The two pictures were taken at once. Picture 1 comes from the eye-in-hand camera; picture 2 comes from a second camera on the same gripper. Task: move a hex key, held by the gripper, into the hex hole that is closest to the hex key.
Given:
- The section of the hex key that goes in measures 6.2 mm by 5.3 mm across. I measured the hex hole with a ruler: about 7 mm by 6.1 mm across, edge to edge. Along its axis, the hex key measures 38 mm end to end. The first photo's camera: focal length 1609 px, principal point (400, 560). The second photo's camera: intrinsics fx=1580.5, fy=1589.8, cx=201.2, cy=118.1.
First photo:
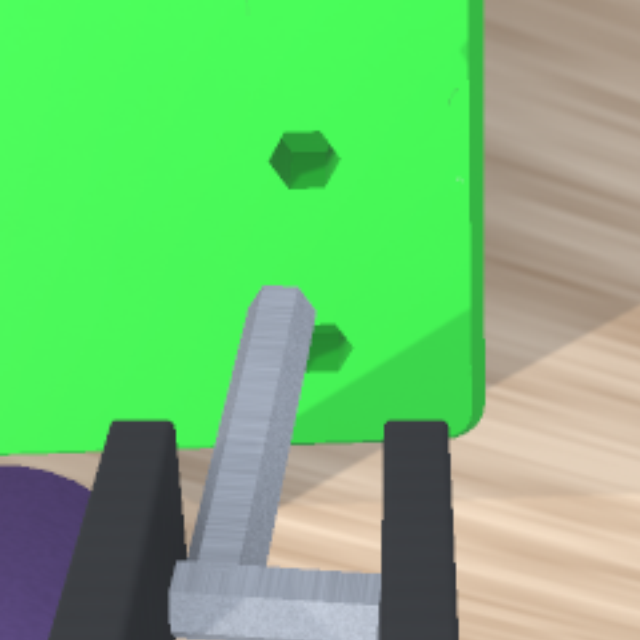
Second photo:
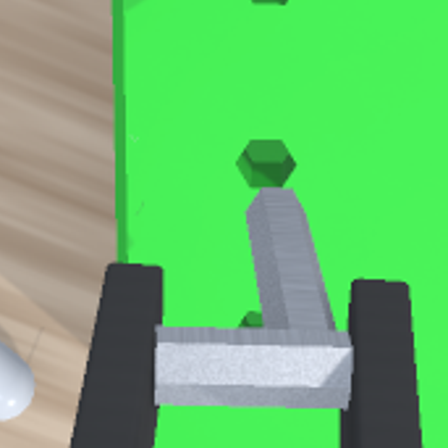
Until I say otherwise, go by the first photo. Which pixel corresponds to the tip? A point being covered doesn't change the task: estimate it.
(282, 307)
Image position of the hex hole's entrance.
(304, 160)
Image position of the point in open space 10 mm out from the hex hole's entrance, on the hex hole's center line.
(300, 213)
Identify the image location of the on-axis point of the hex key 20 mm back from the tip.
(248, 462)
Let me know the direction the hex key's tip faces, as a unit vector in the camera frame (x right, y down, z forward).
[0.09, -0.73, 0.67]
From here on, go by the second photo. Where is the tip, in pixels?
(275, 211)
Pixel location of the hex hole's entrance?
(265, 164)
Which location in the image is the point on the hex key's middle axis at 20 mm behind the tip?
(292, 292)
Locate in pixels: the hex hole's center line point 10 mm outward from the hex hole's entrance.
(262, 202)
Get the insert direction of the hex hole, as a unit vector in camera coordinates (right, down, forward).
[0.07, -0.38, 0.92]
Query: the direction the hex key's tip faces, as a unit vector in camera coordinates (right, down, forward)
[-0.03, -0.30, 0.95]
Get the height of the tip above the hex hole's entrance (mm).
20
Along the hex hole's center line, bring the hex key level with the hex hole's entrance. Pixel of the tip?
(280, 134)
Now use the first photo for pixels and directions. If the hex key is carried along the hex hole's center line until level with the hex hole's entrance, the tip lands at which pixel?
(292, 195)
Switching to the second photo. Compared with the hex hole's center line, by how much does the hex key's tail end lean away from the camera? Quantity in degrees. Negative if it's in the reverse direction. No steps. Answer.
-5.3
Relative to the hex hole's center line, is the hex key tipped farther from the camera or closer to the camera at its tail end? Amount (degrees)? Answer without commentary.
5.3 deg closer
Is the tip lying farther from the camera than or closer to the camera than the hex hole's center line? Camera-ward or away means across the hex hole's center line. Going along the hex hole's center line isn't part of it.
Closer
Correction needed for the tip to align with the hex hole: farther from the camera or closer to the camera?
Farther
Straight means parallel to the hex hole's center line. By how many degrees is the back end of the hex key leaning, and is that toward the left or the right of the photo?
5.6°, toward the right.
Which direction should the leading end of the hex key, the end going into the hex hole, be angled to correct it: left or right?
right
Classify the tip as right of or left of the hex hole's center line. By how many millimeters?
1 mm right
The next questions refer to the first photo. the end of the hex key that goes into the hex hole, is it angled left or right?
right
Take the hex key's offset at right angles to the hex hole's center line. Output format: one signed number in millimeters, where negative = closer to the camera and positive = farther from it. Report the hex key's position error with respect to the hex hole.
4
